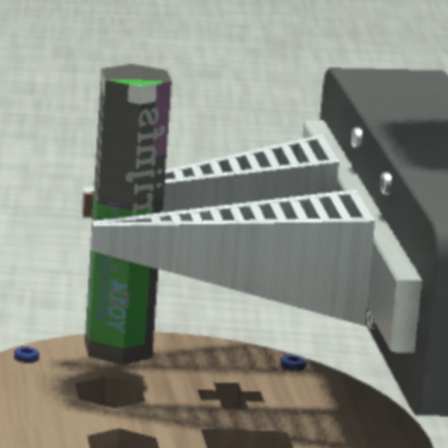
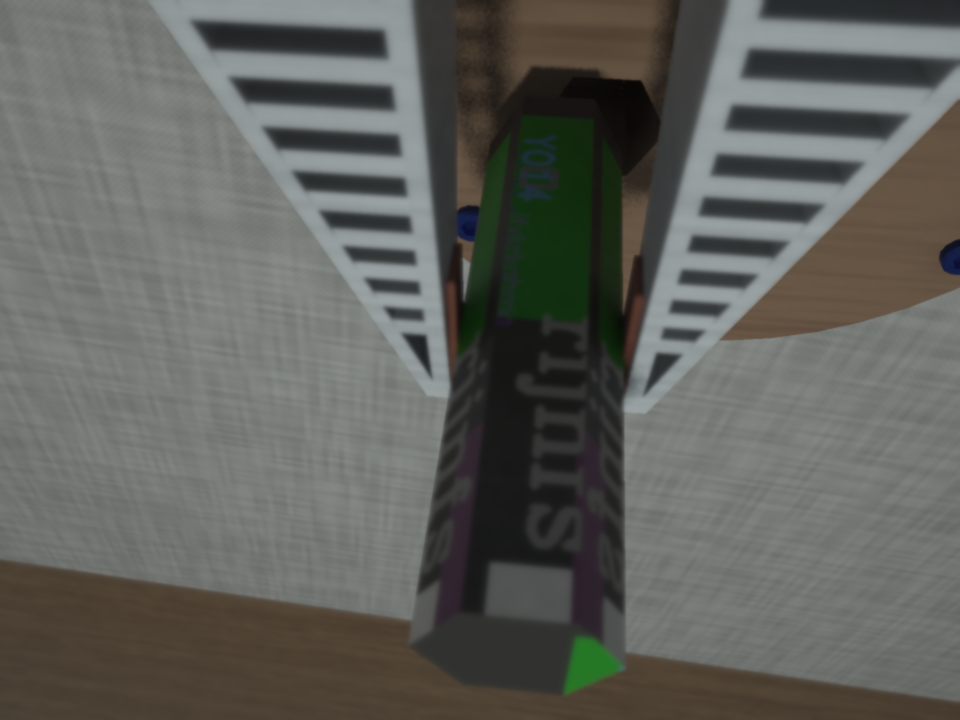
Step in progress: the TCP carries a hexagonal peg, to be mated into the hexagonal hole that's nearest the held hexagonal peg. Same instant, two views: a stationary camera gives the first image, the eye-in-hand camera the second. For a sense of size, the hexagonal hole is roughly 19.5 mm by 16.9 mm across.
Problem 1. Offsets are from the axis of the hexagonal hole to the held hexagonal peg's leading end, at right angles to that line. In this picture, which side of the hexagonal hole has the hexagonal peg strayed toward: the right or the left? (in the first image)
It has strayed toward the right.
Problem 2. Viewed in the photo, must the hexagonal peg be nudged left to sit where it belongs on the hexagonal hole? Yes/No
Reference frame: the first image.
Yes
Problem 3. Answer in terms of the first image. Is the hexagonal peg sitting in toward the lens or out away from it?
out
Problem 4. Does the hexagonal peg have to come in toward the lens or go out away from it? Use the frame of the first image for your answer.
in
